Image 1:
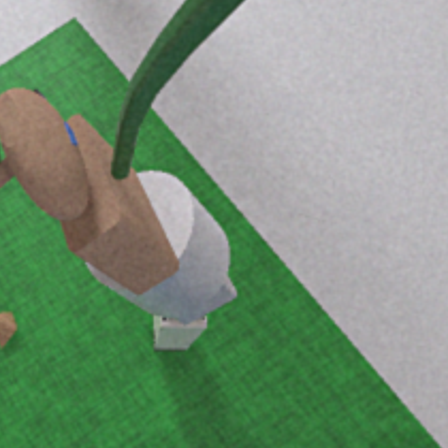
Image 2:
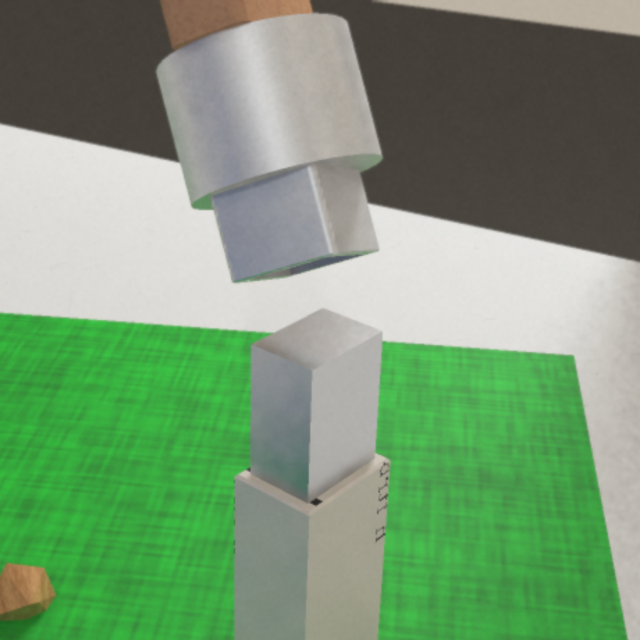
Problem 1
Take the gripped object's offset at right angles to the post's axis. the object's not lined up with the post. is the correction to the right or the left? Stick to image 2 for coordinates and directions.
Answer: to the right
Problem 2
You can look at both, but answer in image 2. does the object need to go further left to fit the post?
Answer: no
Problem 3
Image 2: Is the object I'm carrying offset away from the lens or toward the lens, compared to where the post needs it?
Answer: It's offset toward the lens.
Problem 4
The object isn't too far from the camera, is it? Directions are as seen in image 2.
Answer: No, it isn't.
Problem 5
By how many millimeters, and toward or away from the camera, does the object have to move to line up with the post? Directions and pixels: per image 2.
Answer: 3.1 mm away from the camera.
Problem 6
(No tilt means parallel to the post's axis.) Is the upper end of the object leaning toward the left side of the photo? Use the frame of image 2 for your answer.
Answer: Yes
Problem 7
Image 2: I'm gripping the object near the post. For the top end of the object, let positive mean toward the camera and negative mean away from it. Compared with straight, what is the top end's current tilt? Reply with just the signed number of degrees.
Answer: -28
